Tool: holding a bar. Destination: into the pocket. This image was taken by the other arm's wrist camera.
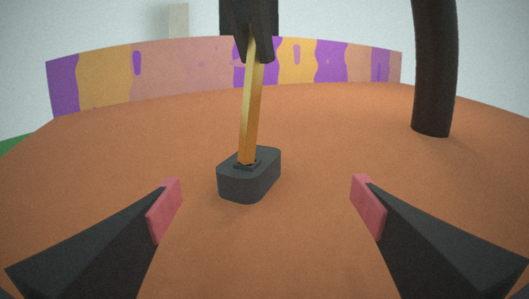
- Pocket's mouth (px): (247, 161)
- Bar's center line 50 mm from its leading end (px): (251, 97)
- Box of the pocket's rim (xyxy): [237, 157, 257, 165]
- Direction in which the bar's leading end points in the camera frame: [-0.11, 0.95, 0.30]
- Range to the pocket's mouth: 18.5 cm
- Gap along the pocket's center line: 0.9 mm
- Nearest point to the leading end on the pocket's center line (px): (247, 160)
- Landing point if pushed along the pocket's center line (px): (245, 162)

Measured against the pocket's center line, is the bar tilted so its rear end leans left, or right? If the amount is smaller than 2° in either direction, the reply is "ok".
Right

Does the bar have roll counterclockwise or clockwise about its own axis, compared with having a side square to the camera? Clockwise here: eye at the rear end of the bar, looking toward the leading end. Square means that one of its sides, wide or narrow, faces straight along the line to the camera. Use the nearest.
Counterclockwise

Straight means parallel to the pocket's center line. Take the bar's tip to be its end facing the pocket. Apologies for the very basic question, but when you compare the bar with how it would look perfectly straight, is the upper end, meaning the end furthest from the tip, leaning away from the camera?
Yes

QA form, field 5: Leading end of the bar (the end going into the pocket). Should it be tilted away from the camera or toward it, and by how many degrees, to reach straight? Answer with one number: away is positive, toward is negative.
3°

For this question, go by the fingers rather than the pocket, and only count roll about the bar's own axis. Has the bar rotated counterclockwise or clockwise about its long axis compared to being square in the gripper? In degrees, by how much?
Unclear from this view: probably between 25° clockwise and 12° counterclockwise. I'd look again from closer, or from another side.

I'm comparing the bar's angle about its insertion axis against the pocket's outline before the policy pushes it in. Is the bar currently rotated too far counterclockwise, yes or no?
No.

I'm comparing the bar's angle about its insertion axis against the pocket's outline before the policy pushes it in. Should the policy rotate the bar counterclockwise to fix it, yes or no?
Yes.
